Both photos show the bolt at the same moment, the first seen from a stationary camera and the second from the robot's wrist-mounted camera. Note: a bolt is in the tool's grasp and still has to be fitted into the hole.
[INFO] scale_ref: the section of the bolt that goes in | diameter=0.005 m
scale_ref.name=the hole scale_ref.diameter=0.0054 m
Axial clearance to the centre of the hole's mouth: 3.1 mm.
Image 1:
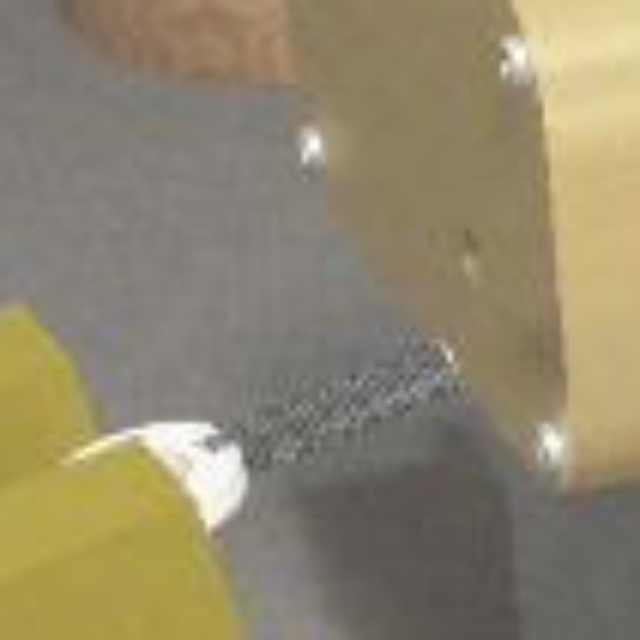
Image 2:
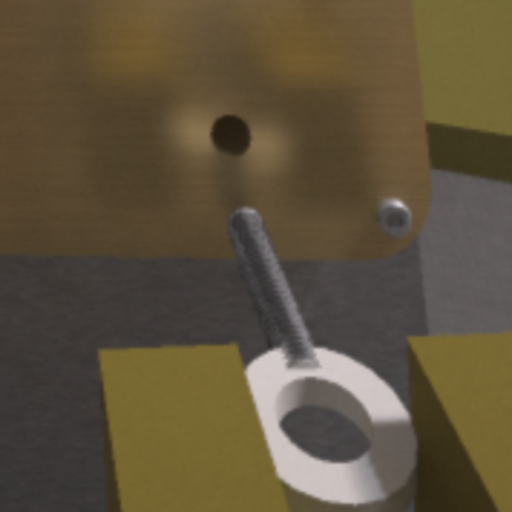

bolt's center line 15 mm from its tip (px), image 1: [292, 429]
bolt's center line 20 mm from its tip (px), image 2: [295, 357]

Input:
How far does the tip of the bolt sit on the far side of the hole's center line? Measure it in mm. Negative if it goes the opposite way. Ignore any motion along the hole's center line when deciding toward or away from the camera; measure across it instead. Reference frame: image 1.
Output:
3.6

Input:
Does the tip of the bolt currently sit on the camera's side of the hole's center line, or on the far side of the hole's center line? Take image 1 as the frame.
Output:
far side
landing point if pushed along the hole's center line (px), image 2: [240, 213]

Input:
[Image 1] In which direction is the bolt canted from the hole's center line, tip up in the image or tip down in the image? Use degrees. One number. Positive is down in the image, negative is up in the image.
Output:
-11

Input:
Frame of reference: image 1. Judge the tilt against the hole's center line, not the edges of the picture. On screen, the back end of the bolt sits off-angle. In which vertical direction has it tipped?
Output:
Down
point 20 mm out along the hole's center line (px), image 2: [258, 214]
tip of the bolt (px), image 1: [448, 364]
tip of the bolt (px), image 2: [244, 225]
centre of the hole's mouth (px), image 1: [471, 257]

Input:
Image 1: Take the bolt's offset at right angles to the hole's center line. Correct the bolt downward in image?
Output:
No

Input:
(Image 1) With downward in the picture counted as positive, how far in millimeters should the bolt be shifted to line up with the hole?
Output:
-8.8 mm
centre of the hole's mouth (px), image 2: [230, 136]
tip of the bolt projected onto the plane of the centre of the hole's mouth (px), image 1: [482, 357]

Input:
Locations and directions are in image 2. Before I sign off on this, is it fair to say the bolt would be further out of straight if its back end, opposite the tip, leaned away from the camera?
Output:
Yes

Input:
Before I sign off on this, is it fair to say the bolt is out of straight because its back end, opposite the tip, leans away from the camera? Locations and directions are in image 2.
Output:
Yes
